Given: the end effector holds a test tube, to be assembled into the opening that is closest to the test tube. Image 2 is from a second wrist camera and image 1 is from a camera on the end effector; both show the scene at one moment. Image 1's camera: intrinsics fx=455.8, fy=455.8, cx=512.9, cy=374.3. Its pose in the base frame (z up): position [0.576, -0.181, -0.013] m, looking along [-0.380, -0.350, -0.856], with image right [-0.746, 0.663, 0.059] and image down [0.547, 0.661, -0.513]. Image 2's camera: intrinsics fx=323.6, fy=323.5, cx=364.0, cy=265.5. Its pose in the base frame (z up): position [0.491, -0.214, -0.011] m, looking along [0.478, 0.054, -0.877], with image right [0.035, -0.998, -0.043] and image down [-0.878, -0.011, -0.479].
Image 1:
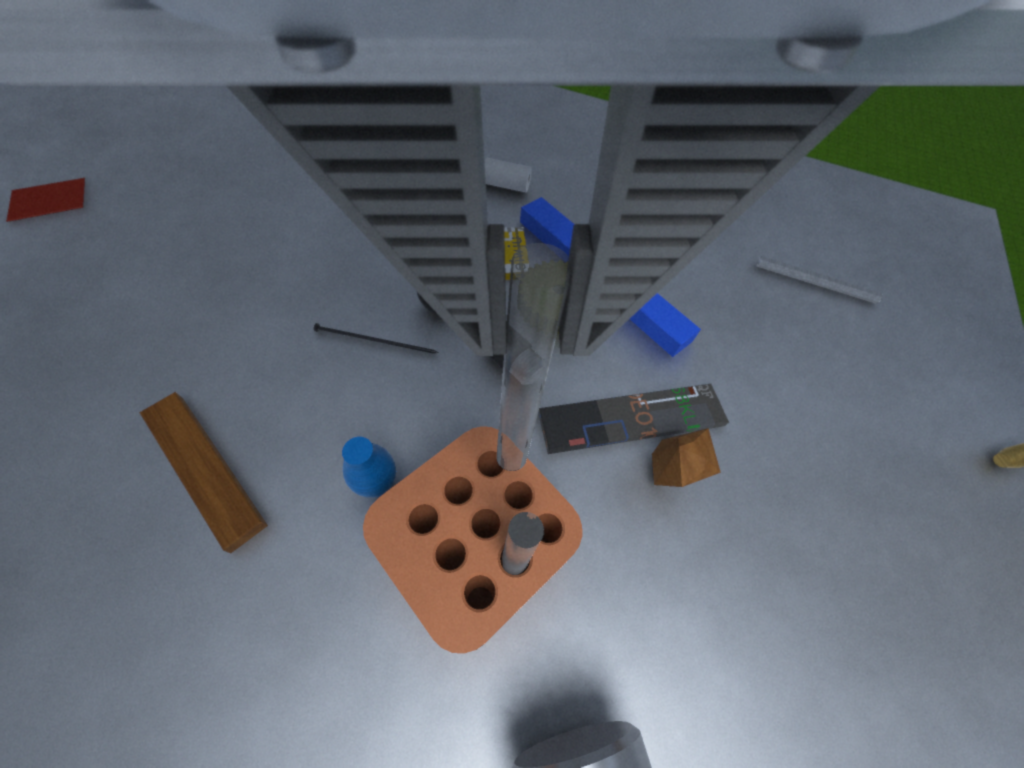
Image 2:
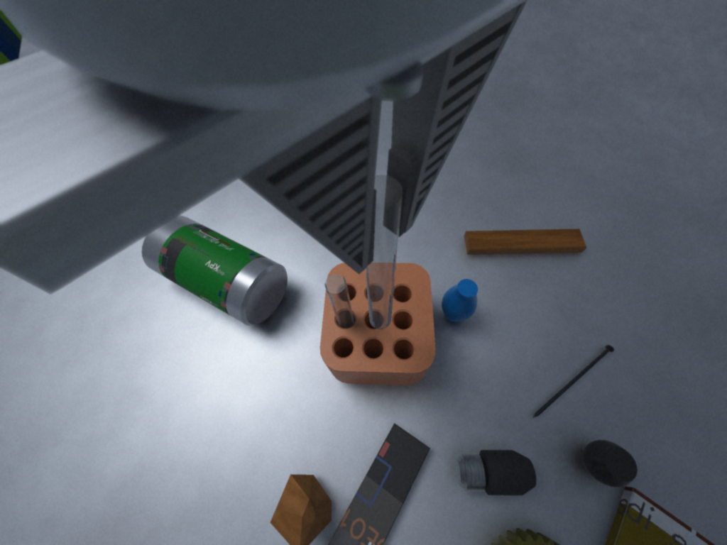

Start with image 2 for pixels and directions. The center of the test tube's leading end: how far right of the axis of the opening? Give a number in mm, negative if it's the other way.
3.7

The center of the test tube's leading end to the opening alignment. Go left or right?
left

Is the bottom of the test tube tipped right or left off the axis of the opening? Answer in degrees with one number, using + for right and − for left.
0

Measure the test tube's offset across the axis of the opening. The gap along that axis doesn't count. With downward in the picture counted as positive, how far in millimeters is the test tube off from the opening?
-3.0 mm

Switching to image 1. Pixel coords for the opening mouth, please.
[518, 494]

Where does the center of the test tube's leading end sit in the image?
[511, 457]

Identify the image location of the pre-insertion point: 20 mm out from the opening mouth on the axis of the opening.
[522, 476]

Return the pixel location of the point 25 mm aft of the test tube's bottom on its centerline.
[517, 422]

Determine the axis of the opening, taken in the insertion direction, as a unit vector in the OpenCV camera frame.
[-0.06, 0.51, 0.86]

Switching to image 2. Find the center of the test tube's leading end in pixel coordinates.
[380, 319]

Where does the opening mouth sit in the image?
[373, 348]

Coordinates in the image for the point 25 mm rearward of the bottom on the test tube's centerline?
[380, 296]

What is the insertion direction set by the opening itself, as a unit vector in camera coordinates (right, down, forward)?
[0.04, 0.48, 0.88]

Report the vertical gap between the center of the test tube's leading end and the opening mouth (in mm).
36.4 mm

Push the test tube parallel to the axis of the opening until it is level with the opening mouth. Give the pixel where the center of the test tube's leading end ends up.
[380, 342]

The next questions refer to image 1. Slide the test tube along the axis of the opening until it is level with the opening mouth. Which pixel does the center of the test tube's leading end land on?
[506, 492]
